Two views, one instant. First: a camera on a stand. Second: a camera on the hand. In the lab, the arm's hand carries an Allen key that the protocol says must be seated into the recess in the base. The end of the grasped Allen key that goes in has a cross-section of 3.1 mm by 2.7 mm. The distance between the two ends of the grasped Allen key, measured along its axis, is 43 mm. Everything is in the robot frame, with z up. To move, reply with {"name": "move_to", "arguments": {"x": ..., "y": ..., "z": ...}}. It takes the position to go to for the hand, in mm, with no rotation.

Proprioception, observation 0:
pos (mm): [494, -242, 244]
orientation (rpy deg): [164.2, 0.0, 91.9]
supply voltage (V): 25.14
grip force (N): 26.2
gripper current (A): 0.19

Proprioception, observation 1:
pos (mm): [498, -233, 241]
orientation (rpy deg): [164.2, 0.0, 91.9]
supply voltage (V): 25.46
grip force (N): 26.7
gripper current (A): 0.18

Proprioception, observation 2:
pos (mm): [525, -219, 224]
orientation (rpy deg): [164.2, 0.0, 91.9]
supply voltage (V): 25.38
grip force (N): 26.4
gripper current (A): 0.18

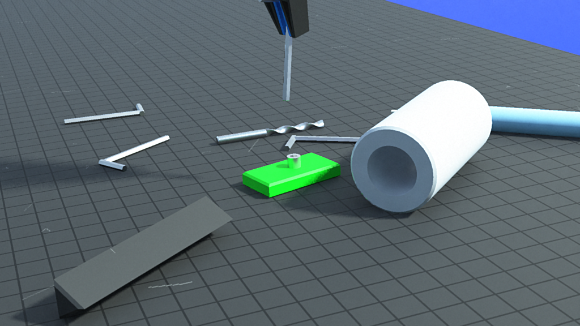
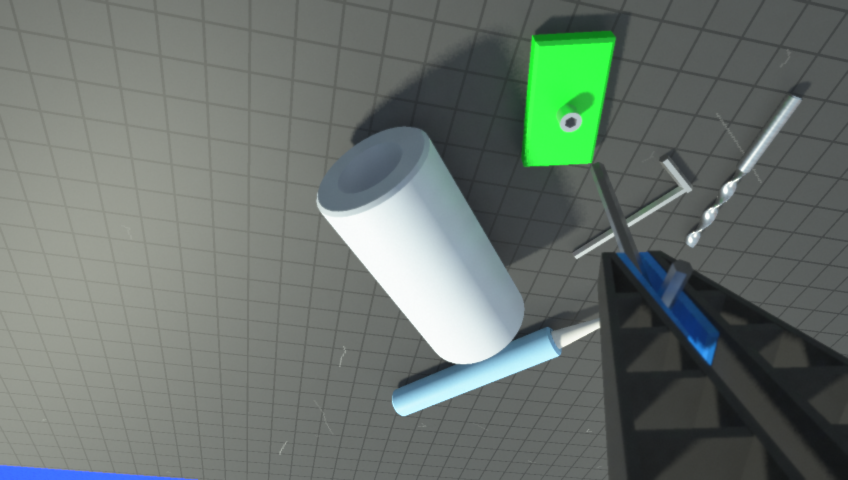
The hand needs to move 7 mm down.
{"name": "move_to", "arguments": {"x": 525, "y": -219, "z": 217}}
